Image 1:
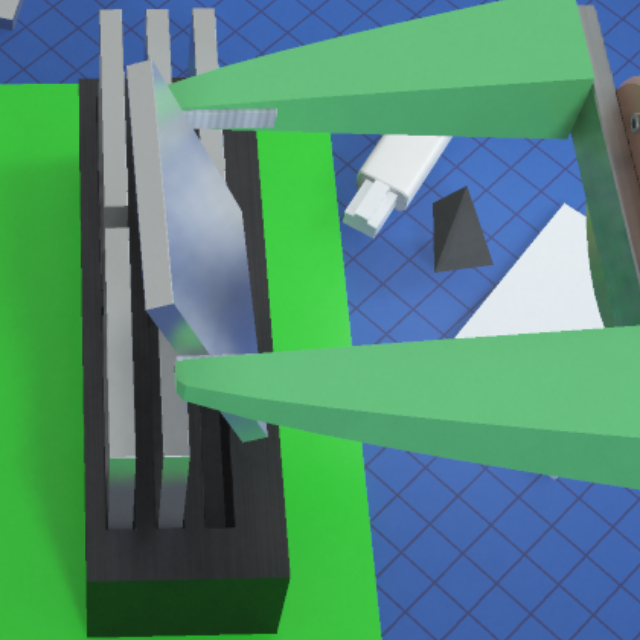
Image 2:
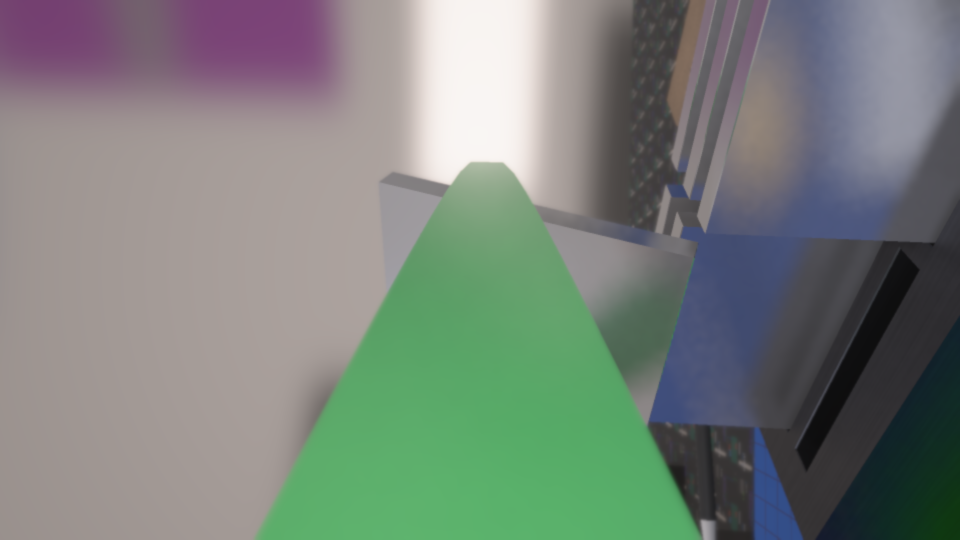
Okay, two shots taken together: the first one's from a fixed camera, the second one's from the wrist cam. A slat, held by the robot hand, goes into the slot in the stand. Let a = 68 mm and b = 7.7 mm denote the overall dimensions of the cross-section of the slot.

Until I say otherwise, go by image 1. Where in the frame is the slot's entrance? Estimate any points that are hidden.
(213, 412)
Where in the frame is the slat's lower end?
(242, 323)
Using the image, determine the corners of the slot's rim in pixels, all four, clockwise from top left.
(194, 305), (221, 304), (234, 526), (206, 527)
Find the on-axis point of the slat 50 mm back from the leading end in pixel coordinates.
(181, 229)
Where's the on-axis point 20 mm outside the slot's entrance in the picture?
(218, 379)
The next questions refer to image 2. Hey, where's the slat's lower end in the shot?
(663, 370)
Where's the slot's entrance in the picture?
(846, 373)
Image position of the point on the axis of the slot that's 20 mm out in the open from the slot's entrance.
(762, 369)
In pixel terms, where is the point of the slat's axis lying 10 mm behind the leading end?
(621, 357)
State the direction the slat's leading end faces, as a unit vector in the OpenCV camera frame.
[0.91, 0.25, -0.32]
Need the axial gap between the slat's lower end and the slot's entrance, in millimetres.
45.4 mm
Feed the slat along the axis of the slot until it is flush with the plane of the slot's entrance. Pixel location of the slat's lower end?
(861, 380)
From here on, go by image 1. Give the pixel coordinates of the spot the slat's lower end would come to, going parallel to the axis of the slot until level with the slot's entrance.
(231, 401)
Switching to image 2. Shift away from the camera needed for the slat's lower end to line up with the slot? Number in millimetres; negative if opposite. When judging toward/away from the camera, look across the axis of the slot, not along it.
5.8
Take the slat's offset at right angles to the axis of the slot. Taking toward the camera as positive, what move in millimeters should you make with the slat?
-5.8 mm
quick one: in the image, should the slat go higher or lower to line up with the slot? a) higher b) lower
a
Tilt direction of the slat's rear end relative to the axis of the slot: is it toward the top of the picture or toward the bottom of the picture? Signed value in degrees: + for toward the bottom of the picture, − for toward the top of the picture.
-14.6
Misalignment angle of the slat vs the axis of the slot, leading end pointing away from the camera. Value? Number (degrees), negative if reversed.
-14.9
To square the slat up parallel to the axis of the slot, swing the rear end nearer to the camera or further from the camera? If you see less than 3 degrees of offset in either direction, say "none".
Nearer
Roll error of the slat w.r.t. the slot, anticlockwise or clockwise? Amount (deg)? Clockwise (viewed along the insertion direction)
Anticlockwise, 2.3 degrees
